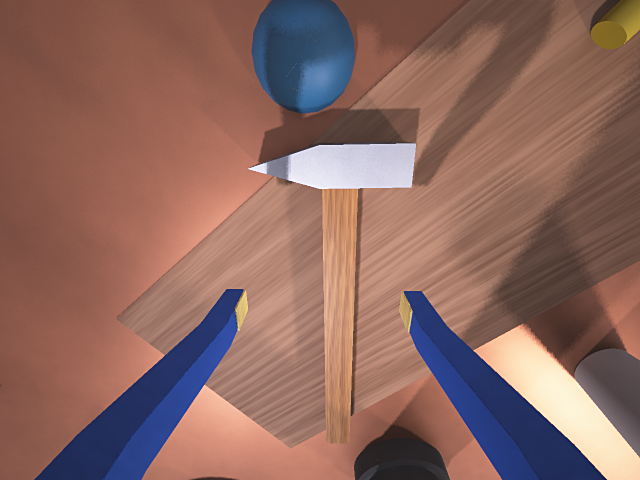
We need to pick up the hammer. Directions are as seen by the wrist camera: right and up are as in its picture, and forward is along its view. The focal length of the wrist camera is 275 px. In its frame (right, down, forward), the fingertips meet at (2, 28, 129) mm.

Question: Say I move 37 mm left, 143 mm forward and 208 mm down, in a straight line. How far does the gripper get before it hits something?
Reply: All the way

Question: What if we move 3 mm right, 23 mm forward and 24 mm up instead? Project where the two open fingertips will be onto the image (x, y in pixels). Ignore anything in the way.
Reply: (263, 247) and (392, 248)

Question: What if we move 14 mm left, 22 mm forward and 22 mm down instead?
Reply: (232, 330) and (362, 331)

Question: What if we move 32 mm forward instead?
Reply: (261, 287) and (384, 288)

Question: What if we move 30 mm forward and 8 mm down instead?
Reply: (260, 302) and (385, 303)
